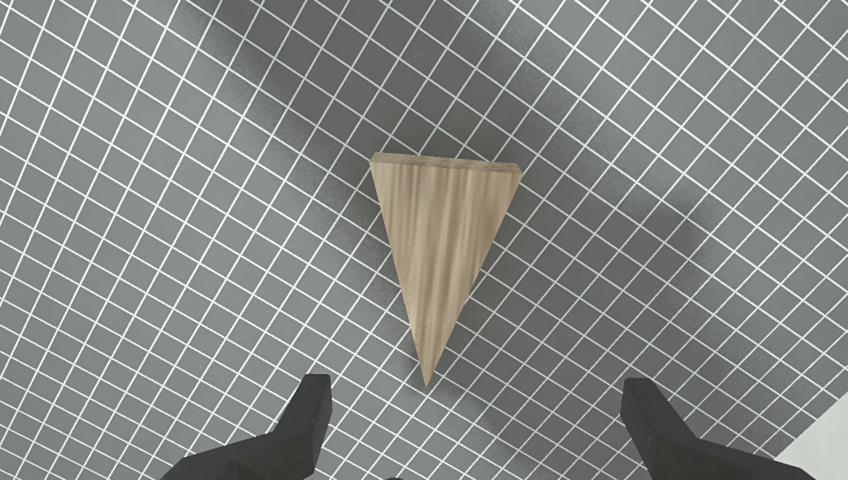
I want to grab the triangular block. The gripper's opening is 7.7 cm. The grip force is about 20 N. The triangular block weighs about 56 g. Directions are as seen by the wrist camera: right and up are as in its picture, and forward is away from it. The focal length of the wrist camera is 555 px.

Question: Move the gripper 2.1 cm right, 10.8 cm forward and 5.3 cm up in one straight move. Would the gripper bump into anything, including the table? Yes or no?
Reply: Yes
